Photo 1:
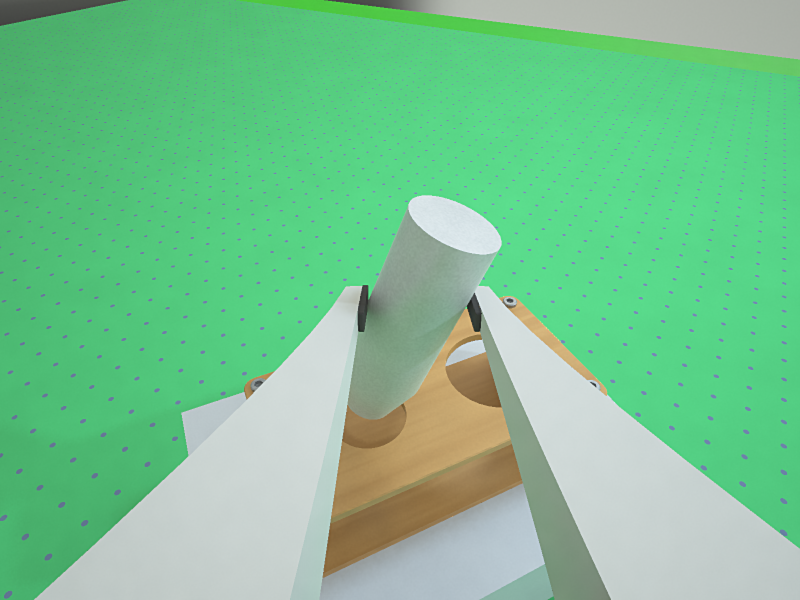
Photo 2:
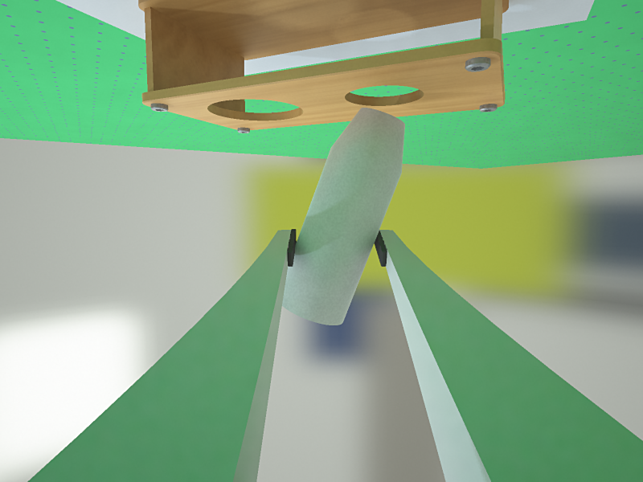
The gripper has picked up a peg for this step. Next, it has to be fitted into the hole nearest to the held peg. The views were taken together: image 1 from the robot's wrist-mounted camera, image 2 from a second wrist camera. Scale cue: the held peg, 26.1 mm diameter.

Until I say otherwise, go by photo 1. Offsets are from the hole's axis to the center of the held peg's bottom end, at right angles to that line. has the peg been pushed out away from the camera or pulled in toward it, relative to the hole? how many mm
pushed out away from the camera, 1.7 mm
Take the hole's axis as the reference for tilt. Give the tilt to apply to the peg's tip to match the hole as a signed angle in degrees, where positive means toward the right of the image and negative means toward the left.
+20°
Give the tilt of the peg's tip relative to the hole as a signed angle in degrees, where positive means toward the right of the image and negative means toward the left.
-20°
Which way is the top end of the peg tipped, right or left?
It's tipped right.
